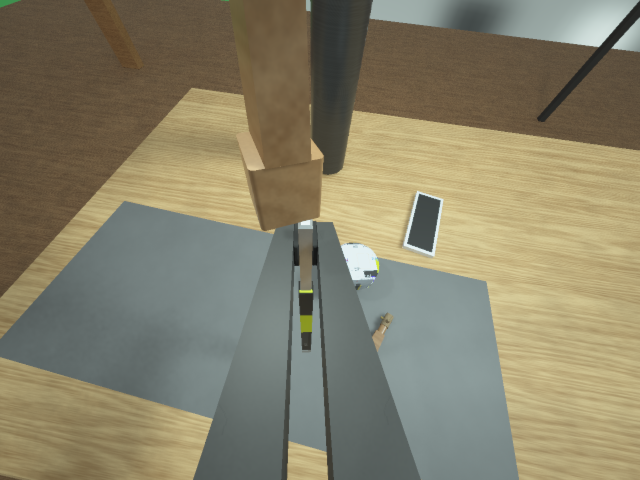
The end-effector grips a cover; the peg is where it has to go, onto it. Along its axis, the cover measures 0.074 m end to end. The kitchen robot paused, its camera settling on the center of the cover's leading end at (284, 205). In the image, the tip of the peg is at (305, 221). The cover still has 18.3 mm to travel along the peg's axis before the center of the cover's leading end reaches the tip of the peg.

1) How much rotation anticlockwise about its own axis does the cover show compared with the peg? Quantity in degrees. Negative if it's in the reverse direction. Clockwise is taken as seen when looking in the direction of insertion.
19
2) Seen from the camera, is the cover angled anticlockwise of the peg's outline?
Yes
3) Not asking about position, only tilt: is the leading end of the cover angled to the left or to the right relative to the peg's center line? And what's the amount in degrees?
0°
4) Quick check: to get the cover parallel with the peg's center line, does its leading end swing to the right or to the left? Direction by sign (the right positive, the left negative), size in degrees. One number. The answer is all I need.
0
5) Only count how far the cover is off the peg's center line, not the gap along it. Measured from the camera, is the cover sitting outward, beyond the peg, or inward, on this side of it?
Inward
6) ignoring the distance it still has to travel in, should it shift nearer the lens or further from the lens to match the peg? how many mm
further from the lens, 12 mm
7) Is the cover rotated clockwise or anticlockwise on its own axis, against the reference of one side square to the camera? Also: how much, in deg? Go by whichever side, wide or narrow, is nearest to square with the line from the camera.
anticlockwise, 12°
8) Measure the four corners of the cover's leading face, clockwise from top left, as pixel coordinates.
(249, 193), (302, 183), (321, 217), (262, 232)
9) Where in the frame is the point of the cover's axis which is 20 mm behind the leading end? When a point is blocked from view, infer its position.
(275, 123)
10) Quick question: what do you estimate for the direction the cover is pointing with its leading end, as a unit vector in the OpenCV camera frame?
[-0.04, 0.64, 0.77]
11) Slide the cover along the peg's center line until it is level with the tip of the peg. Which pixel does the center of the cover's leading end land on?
(288, 249)
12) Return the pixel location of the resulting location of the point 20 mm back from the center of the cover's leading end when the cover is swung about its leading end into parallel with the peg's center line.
(275, 123)
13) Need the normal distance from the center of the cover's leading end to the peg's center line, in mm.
13 mm
